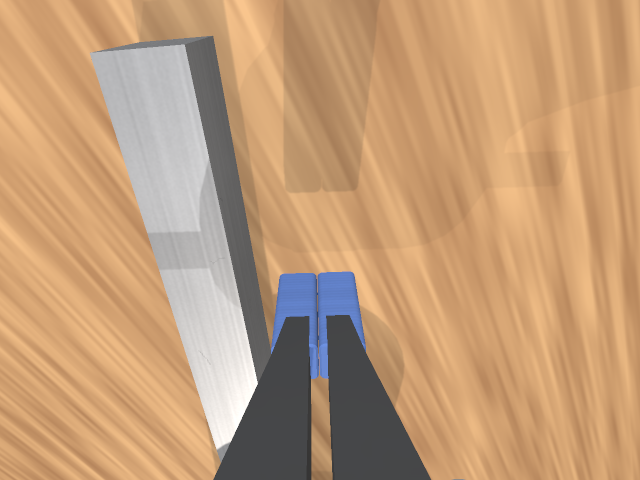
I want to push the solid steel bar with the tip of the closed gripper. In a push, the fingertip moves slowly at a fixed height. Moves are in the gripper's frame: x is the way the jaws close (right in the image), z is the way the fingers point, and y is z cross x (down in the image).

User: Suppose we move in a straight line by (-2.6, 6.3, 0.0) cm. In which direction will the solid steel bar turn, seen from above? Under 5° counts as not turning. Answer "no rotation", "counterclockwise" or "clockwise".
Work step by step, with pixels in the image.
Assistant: The push goes from (317, 287) to (252, 427).
In the image, it goes mostly down.
The center of mass is at (217, 284). Projected to the push's height, it's at (213, 296).
The push's line passes right of the center of mass.
Pushing down, right of the center of mass, turns it clockwise.
Answer: clockwise

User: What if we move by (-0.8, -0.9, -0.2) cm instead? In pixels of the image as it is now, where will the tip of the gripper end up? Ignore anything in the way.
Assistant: (287, 267)

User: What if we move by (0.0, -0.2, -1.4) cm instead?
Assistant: (317, 311)

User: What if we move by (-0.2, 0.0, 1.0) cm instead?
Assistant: (311, 269)
